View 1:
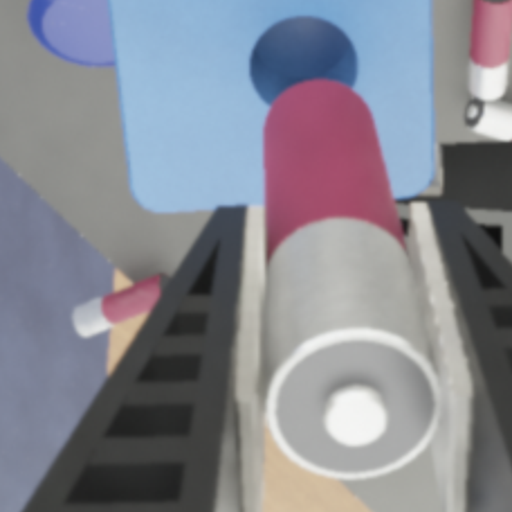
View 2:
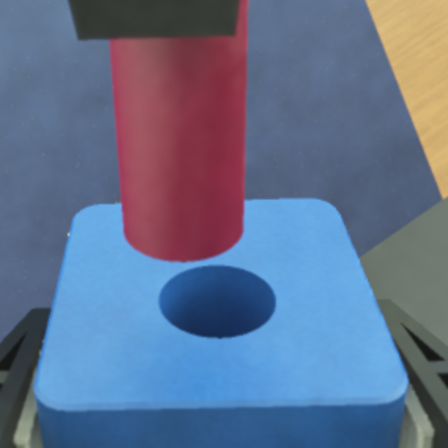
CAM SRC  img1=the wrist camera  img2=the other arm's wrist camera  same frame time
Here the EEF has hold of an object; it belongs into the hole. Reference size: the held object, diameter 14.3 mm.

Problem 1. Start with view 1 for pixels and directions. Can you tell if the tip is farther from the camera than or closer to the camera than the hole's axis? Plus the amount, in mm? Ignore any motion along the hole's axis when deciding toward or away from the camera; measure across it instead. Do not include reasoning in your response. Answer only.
Farther, 4.1 mm
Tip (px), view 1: [319, 131]
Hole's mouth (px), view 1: [303, 67]
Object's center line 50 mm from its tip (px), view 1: [354, 409]
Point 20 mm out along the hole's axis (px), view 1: [308, 133]
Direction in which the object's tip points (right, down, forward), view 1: [-0.03, -0.31, 0.95]
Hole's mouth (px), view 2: [216, 299]
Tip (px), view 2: [183, 229]
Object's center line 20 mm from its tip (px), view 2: [178, 69]
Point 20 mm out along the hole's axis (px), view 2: [216, 158]
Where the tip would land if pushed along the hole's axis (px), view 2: [185, 307]
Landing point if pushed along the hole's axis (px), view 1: [315, 93]
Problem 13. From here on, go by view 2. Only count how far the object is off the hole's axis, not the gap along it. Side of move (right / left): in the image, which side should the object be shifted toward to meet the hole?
Right
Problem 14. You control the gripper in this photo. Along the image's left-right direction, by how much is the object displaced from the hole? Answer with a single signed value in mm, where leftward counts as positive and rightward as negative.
+4.0 mm
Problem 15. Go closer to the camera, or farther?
Farther.
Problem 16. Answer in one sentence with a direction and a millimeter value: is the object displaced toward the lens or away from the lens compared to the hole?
It is displaced 1.6 mm toward the lens.
